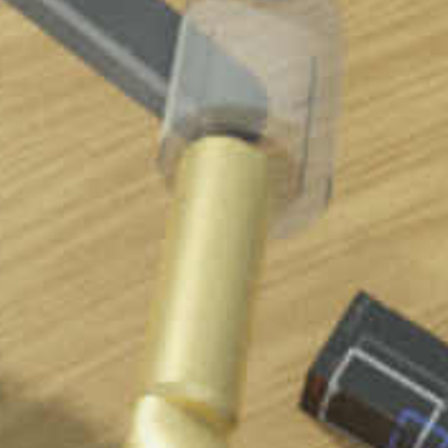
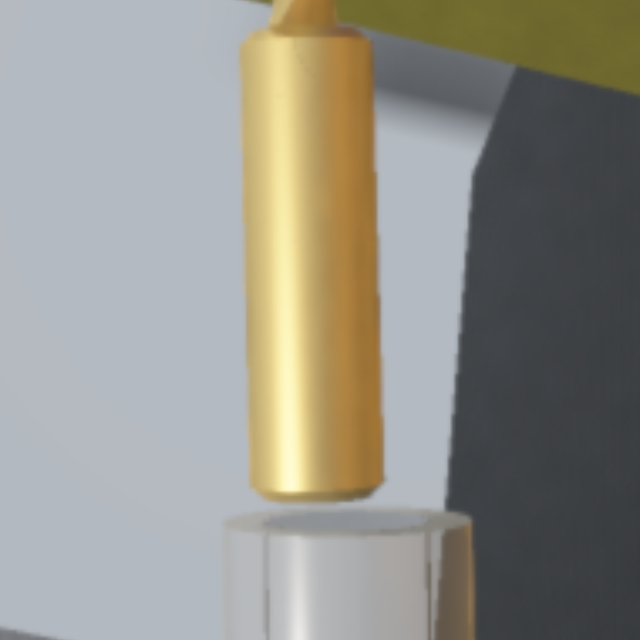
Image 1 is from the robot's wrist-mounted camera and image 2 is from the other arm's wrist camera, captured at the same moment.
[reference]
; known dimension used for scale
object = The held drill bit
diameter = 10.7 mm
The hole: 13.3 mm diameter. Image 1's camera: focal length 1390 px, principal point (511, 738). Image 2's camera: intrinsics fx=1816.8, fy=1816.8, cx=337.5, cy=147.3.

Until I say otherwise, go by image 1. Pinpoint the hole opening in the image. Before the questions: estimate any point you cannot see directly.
(245, 176)
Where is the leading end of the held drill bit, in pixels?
(229, 169)
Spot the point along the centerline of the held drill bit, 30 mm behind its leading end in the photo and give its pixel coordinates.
(193, 370)
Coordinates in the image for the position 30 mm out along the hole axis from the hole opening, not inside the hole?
(218, 377)
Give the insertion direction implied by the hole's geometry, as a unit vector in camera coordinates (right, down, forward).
[0.01, -0.90, 0.44]
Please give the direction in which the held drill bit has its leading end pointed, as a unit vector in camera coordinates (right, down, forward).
[0.03, -0.89, 0.46]
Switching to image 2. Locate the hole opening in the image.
(346, 520)
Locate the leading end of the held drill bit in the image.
(317, 496)
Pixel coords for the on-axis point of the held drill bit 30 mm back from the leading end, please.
(307, 119)
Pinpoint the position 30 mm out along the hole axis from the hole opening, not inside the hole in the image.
(342, 148)
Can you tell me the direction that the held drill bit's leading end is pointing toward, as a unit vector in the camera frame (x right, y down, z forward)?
[0.03, 1.00, -0.06]
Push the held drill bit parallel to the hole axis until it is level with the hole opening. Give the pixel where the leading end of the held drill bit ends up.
(317, 524)
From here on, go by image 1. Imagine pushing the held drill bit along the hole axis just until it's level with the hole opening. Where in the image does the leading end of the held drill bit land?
(231, 156)
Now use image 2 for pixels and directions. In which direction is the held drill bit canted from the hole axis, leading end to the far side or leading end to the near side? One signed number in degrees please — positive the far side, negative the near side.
1
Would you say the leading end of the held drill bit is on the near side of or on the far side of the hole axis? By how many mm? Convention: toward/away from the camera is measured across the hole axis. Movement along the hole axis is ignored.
Near side, 2.2 mm
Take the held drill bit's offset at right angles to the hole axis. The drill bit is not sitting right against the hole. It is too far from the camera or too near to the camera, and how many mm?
Too near to the camera, by 2.2 mm.
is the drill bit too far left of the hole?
yes
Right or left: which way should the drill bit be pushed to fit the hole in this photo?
It should be pushed to the right.
